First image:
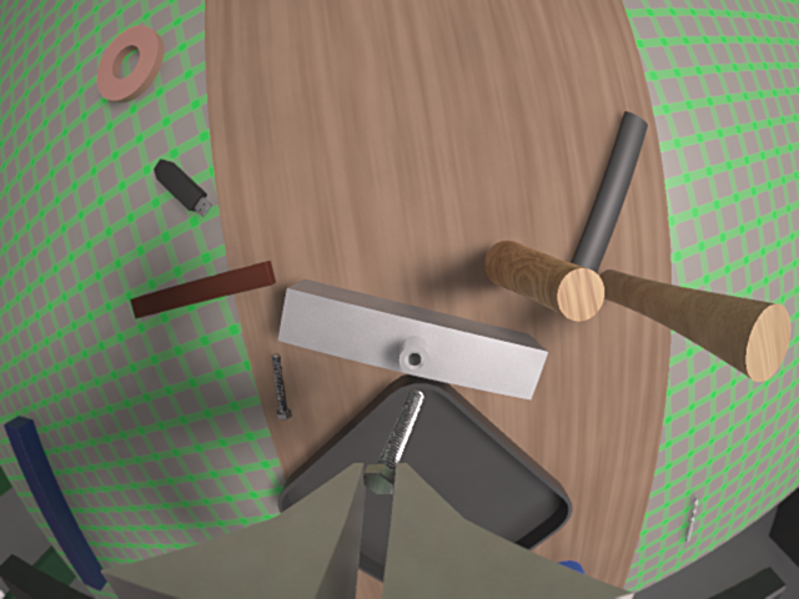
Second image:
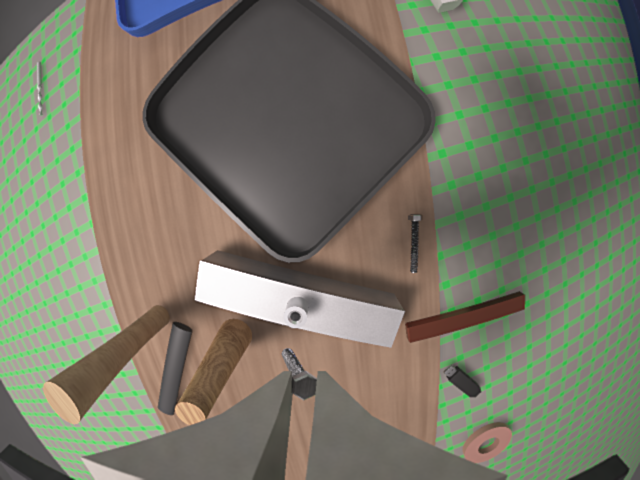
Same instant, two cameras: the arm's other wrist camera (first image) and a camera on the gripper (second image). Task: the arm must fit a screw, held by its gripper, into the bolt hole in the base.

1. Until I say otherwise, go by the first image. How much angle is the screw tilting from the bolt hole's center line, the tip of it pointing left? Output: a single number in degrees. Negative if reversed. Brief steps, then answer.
Tip at (416, 396)
30 mm back along its center line: (385, 467)
If it were straight, that would be at (419, 449)
The difference has a component of 34.9 px left
At about 4.14 px/mm, that's 34.9 / 4.14 = 8.4 mm
Its tail end leans asin(8.4 / 30) = 16° that way, so its tip points right
Final answer: -16

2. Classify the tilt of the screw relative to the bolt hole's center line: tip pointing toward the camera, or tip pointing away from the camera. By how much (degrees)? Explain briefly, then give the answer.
Tip at (416, 396)
30 mm back along its center line: (385, 467)
If it were straight, that would be at (419, 449)
The difference has a component of 21.4 px away from the camera
At about 3.33 px/mm, that's 21.4 / 3.33 = 6.4 mm
Its tail end leans asin(6.4 / 30) = 12° that way, so its tip points toward the camera
Final answer: 12° toward

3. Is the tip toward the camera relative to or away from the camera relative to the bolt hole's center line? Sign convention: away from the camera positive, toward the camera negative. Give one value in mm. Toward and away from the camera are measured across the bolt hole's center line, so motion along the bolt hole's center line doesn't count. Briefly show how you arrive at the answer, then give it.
The first image: tip at (416, 396), bolt hole at (414, 360)
The second image: tip at (287, 353), bolt hole at (295, 317)
Let g be the gap along the axis, d the offset away from the first image's camera, and s the offset to the right in the first image
s ≈ 0.0 mm
In the first image it looks 11.0 mm out along the axis: 0.34 g + 0.94 d = 11.0
In the second image it looks 15.1 mm out along the axis: 0.43 g - 0.87 d + 0.26 s = 15.1
Solving: g = 33.9 mm, d = -0.6 mm
Final answer: -0.6
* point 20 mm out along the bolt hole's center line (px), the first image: (415, 380)
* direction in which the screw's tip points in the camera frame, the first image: [0.29, -0.40, 0.87]
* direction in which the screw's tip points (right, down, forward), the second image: [-0.25, 0.06, 0.97]
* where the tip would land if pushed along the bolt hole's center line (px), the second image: (295, 318)
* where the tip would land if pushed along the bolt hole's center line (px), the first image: (414, 358)
